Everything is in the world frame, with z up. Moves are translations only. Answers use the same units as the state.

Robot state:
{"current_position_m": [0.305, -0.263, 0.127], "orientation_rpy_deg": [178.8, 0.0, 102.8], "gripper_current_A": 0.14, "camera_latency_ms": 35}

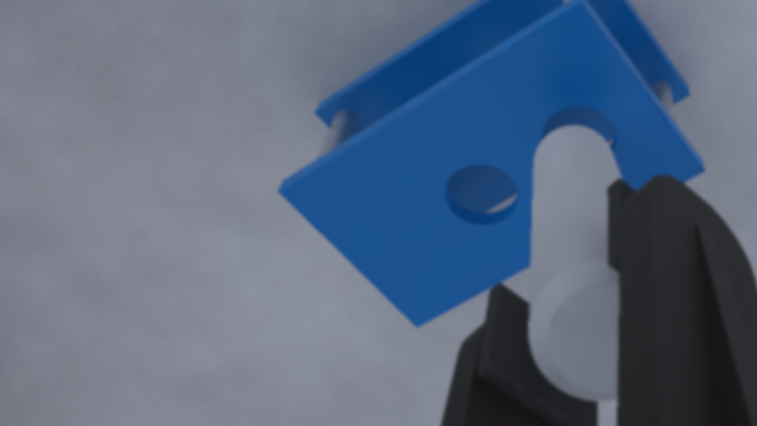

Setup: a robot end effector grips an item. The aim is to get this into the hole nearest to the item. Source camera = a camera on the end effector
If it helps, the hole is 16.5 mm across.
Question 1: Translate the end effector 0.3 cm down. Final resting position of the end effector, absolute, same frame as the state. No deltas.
[0.305, -0.263, 0.124]

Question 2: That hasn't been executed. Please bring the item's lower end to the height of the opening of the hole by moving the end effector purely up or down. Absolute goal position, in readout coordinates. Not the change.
[0.305, -0.263, 0.113]
